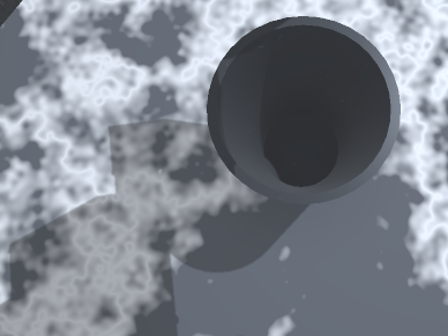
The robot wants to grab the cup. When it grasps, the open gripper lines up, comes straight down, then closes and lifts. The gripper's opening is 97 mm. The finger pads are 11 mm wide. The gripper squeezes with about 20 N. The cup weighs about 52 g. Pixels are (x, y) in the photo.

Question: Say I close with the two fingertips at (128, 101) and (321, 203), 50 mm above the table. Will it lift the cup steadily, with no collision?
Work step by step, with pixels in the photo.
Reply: Way in: a finger hits the cup at (331, 189).
Answer: No.
